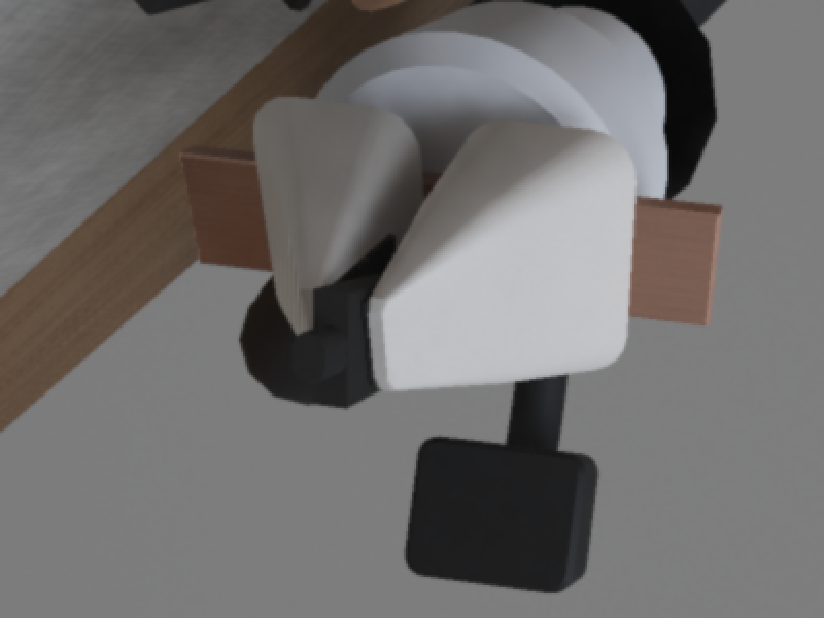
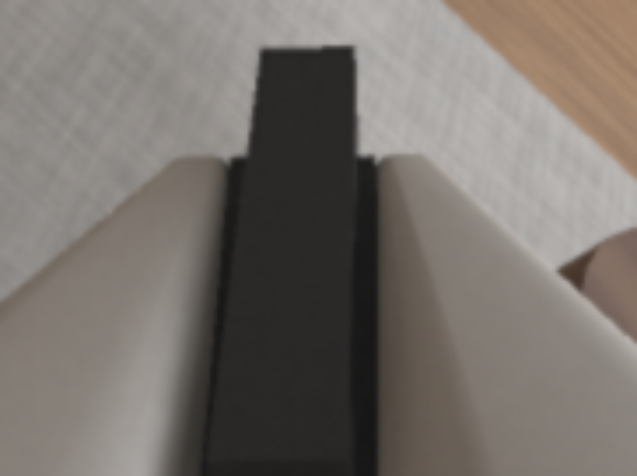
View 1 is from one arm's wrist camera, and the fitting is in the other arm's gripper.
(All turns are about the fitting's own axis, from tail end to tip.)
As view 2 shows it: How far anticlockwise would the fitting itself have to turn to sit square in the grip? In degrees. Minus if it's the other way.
0
